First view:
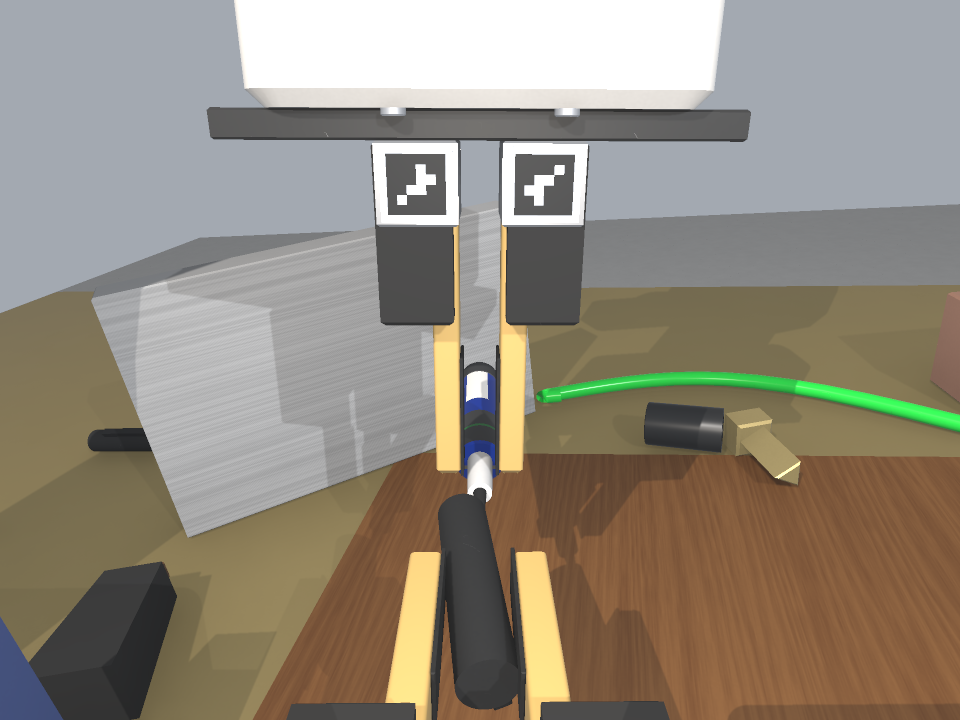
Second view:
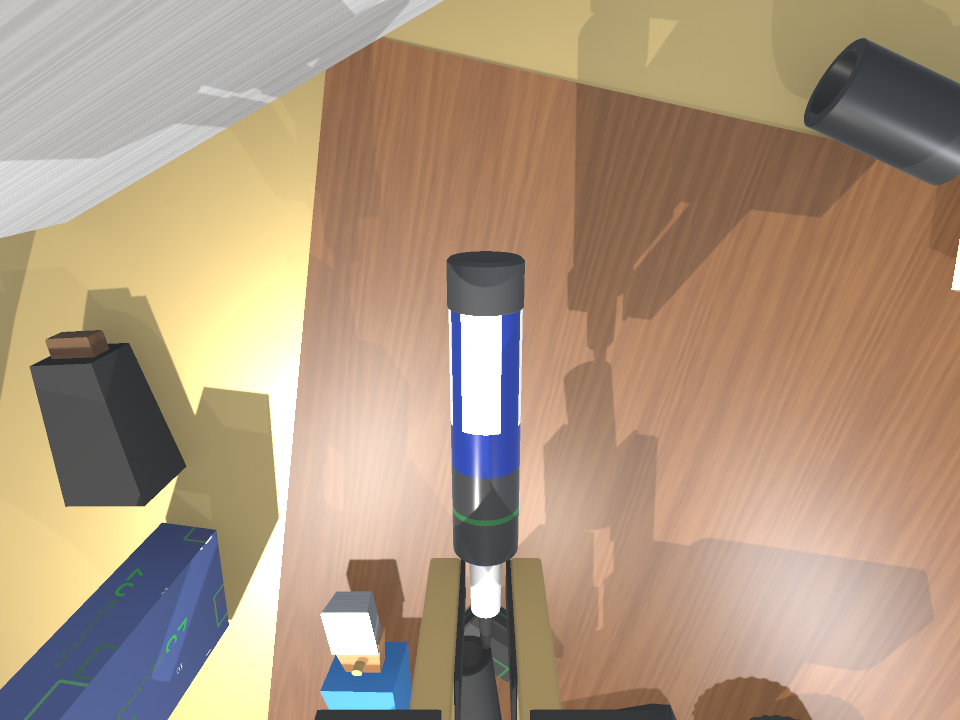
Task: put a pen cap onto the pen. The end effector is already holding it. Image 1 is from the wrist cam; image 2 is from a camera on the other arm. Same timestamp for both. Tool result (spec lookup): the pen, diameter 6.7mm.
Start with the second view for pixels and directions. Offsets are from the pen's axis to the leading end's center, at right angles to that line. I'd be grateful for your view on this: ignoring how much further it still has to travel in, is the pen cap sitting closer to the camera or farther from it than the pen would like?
closer
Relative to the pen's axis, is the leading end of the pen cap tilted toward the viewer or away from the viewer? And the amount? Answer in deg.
1° toward
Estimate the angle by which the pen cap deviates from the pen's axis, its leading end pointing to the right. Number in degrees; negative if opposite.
-7
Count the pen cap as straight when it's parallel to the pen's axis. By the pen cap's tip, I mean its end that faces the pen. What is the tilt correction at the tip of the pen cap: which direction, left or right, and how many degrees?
Right, 7°
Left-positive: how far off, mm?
4.3 mm
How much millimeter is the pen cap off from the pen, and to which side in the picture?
4.3 mm to the left
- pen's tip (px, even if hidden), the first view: [480, 516]
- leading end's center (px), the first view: [461, 513]
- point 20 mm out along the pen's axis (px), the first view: [480, 575]
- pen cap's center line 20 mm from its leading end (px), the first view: [471, 573]
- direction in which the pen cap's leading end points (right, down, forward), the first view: [-0.13, -0.38, 0.92]
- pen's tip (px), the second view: [485, 645]
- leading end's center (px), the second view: [465, 654]
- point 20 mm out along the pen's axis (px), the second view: [485, 716]
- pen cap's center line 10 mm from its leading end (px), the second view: [471, 689]
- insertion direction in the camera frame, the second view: [0.00, -0.95, -0.32]
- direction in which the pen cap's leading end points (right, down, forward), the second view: [-0.12, -0.93, -0.34]
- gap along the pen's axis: 0.8 mm
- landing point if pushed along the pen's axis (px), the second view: [465, 651]
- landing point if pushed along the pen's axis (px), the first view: [461, 511]
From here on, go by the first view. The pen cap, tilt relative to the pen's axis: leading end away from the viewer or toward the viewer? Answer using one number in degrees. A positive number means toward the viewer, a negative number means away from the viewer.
+1
